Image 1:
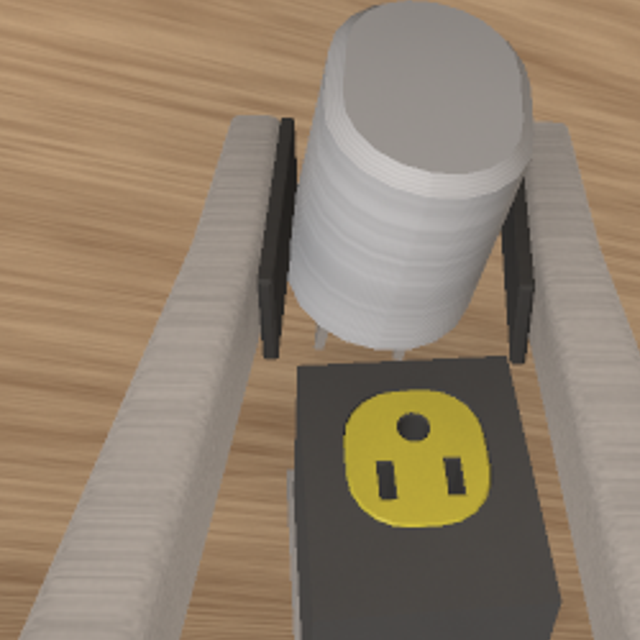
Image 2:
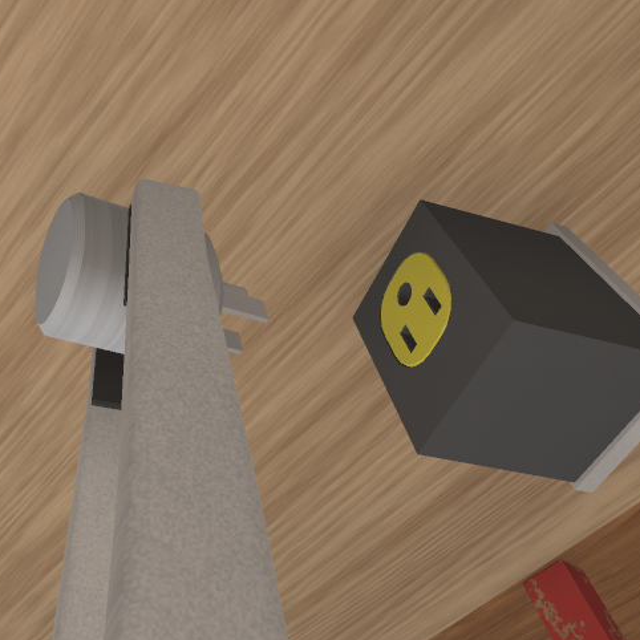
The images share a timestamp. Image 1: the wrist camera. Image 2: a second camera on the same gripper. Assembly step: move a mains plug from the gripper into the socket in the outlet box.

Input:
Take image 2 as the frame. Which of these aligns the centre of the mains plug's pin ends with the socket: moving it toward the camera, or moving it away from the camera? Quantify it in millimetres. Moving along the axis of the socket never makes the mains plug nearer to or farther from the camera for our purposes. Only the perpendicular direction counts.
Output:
Toward, 7.3 mm
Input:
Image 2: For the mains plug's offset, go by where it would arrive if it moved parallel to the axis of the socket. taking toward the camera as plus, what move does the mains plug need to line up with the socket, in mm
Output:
+7.3 mm
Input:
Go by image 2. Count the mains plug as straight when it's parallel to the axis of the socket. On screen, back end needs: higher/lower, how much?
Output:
Lower, 3.1°
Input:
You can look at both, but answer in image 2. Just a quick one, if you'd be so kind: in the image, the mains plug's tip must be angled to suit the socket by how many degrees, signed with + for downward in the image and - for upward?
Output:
-3.1°
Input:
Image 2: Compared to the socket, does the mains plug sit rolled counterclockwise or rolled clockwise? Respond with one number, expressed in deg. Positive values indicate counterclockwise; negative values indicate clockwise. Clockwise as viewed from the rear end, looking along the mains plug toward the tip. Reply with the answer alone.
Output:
-7.5
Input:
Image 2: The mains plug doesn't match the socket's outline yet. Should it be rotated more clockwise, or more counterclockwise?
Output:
It should be rotated more counterclockwise.
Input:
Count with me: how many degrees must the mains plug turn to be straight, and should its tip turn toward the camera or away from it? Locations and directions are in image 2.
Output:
8.2 degrees, toward the camera.
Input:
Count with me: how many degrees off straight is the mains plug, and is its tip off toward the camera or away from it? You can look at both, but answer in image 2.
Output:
8.2 degrees, away from the camera.
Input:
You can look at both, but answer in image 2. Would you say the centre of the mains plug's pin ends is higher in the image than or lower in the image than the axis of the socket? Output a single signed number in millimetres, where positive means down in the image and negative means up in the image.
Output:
10.6
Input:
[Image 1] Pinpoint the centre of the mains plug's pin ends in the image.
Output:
(360, 313)
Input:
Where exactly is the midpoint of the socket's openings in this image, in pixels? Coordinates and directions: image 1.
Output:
(417, 453)
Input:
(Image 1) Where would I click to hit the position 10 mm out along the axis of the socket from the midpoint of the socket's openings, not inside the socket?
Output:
(421, 422)
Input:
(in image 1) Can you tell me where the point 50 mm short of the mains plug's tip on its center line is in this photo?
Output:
(428, 100)
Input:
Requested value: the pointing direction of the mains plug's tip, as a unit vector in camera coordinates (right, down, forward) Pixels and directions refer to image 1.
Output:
[-0.21, 0.70, 0.69]
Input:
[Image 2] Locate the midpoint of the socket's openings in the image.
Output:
(412, 307)
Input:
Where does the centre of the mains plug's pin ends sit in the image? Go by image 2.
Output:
(248, 313)
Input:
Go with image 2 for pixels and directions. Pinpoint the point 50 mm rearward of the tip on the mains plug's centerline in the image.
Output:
(68, 263)
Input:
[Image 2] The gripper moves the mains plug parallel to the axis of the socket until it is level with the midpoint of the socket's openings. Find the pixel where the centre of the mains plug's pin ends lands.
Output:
(389, 343)
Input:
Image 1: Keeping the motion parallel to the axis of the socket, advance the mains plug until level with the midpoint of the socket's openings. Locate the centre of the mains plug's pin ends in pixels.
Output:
(348, 456)
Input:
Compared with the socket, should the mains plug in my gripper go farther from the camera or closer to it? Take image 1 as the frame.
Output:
It should go farther from the camera.
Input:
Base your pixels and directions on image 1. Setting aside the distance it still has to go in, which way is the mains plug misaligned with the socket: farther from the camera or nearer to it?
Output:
Nearer
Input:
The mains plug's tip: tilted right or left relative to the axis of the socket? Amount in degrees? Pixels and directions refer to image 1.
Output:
Left, 8.0°
